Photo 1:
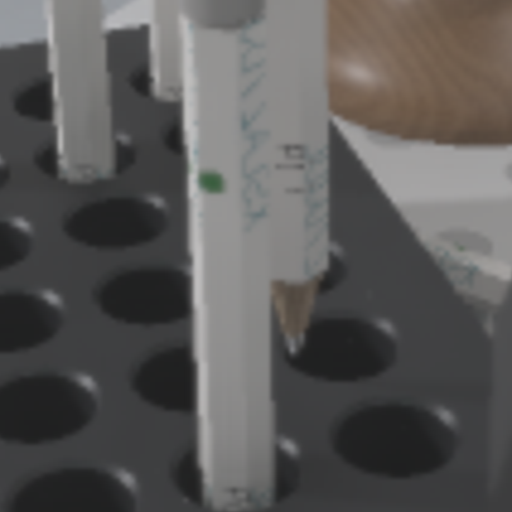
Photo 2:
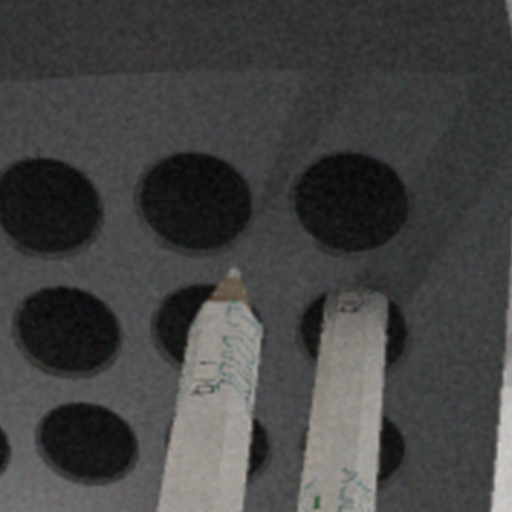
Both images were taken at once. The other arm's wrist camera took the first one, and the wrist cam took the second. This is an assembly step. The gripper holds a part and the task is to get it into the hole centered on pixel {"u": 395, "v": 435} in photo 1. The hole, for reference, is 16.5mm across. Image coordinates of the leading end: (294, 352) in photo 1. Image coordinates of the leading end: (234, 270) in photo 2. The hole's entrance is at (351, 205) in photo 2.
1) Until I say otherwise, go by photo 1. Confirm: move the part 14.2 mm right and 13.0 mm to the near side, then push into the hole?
No. Tilt the part's rear end 3 degrees to the far side, pivoting on its leading end. Then make that move, and slide it straight in.
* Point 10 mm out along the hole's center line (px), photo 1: (397, 376)
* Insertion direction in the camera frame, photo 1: [0.04, 0.82, 0.57]
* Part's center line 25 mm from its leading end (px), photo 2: (220, 365)
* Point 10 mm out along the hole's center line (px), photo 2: (347, 237)
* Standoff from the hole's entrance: 4.5 mm
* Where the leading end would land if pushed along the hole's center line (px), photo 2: (238, 256)
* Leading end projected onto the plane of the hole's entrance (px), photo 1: (295, 377)
